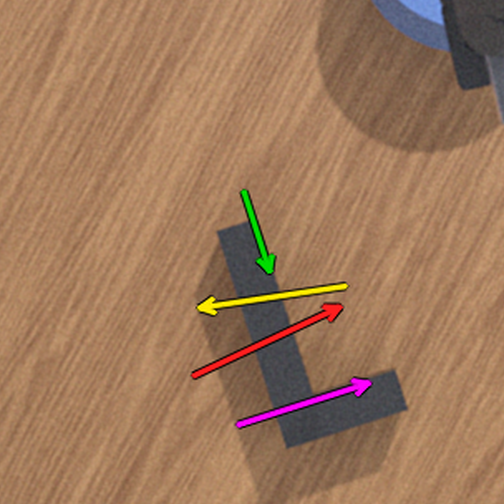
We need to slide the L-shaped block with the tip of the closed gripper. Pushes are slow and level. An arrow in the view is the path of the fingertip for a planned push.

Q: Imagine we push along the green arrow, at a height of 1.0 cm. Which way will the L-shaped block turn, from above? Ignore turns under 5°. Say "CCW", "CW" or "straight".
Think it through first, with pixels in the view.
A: The push goes from (244, 192) to (269, 271).
In the view, it goes mostly down.
The center of mass is at (296, 351).
The push's line passes through the center of mass.
Pushing down, through the center of mass, slides it with almost no turn.
Answer: straight
